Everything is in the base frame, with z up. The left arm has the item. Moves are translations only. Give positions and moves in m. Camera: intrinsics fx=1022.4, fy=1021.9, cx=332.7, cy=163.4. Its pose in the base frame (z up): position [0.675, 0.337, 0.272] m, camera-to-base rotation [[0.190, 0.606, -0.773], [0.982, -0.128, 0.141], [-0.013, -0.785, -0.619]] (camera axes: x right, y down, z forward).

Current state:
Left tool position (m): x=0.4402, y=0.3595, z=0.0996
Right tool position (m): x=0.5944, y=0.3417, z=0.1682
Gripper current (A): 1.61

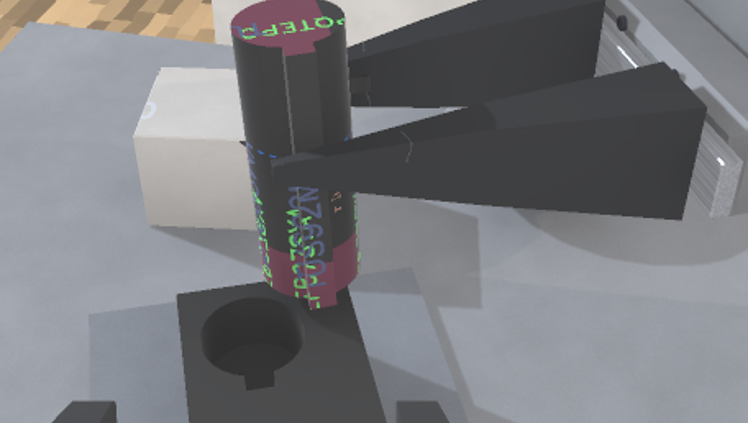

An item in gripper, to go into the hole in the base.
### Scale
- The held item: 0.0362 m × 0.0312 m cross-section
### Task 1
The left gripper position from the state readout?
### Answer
x=0.4402, y=0.3595, z=0.0996

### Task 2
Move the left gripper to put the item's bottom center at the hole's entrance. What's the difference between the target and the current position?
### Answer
x=0.0191, y=-0.0219, z=-0.0070
